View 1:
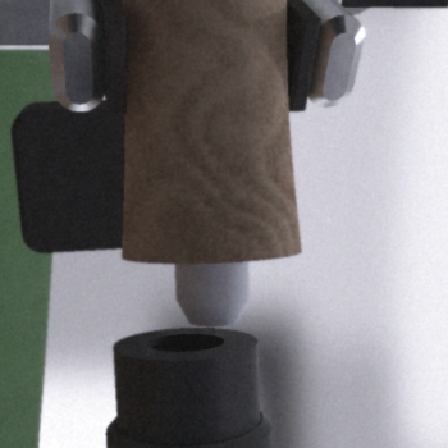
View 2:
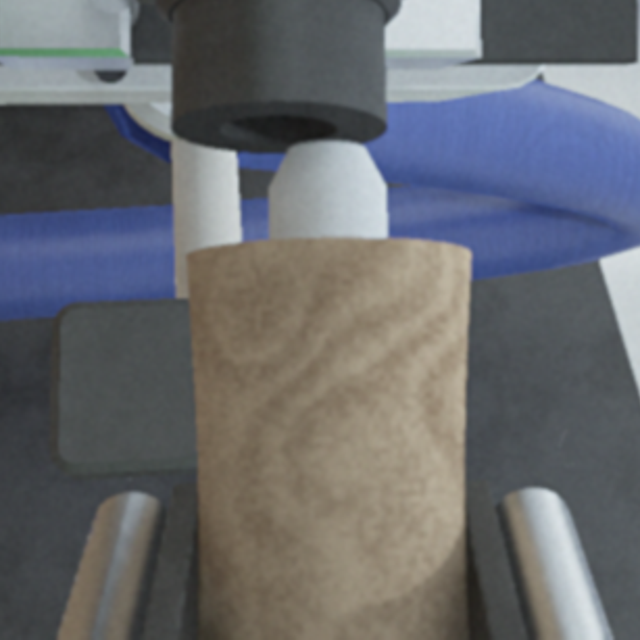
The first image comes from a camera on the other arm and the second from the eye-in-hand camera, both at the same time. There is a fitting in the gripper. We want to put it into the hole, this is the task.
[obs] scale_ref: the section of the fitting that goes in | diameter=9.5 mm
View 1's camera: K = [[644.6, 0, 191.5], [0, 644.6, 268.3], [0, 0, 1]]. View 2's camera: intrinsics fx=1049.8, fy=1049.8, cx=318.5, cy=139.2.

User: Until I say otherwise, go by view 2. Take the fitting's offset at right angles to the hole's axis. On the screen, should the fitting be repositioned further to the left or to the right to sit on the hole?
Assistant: It should be repositioned further to the left.
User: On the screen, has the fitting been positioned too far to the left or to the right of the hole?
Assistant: It has been positioned too far to the right.
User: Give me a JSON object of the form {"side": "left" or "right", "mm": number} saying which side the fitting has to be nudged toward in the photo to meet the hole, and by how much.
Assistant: {"side": "left", "mm": 3.9}
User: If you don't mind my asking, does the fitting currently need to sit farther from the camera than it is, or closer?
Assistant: farther
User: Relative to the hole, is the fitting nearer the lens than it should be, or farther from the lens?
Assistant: Nearer
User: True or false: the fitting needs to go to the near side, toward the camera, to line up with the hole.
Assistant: False
